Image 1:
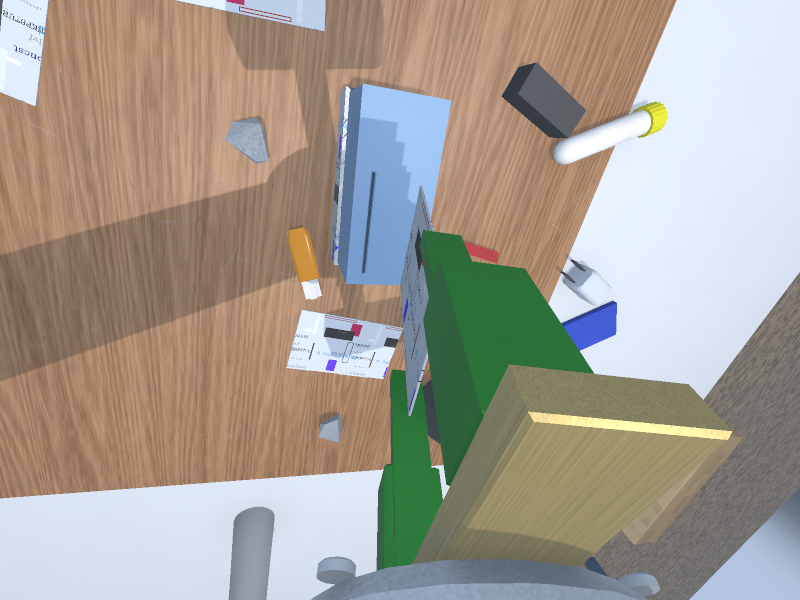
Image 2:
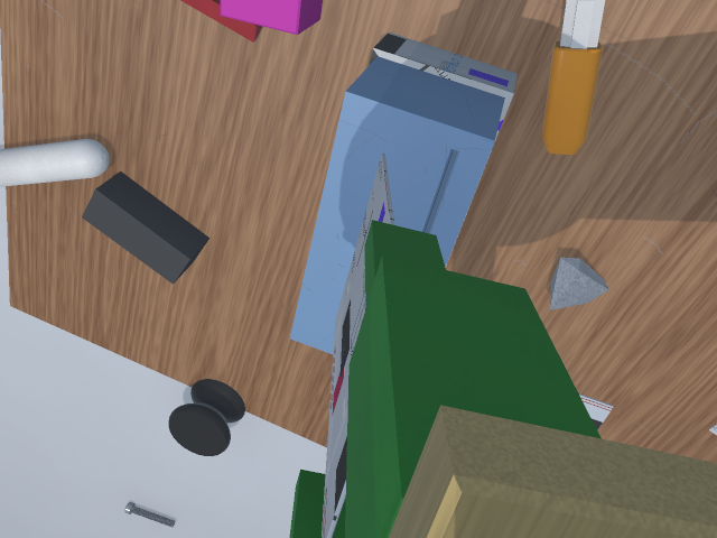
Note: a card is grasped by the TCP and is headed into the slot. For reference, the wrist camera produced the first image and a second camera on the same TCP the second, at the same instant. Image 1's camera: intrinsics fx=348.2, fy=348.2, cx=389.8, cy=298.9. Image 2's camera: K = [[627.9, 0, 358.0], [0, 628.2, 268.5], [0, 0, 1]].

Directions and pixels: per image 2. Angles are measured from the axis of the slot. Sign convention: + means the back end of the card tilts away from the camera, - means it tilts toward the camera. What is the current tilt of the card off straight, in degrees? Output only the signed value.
-12
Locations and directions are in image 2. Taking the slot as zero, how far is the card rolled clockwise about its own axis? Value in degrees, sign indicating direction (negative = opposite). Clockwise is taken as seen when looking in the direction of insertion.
0
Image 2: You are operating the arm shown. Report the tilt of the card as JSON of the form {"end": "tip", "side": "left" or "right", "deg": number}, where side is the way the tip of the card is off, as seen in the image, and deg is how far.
{"end": "tip", "side": "left", "deg": 12}
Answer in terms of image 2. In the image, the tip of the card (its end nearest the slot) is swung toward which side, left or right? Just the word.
left
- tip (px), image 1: (410, 238)
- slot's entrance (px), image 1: (368, 225)
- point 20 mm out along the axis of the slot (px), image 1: (376, 235)
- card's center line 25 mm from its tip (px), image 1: (413, 262)
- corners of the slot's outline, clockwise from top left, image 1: (372, 173), (375, 174), (364, 272), (362, 272)
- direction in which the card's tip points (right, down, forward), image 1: [-0.01, -0.57, 0.82]
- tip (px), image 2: (358, 241)
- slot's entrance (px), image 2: (427, 229)
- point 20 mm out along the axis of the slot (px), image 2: (415, 262)
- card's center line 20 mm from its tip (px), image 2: (358, 272)
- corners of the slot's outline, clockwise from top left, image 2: (451, 153), (456, 154), (406, 294), (402, 292)
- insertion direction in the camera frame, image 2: [0.26, -0.53, 0.81]
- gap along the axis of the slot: 20.4 mm
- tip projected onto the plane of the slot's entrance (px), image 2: (375, 209)
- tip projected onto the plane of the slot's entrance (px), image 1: (398, 228)
